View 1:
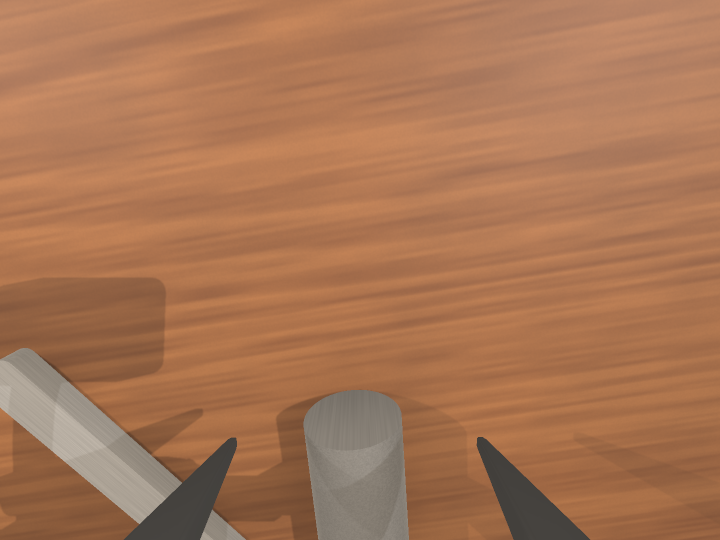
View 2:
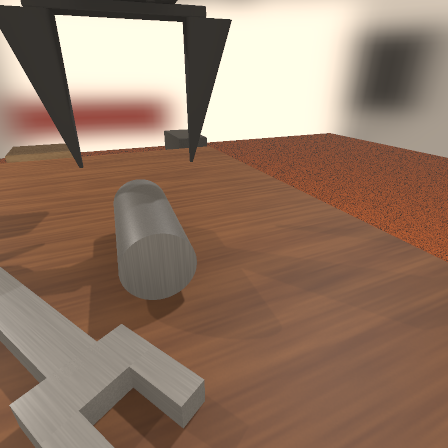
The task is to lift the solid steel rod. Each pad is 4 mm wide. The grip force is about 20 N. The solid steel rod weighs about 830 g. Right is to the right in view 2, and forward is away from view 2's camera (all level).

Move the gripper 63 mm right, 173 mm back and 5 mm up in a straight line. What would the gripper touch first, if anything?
Nothing
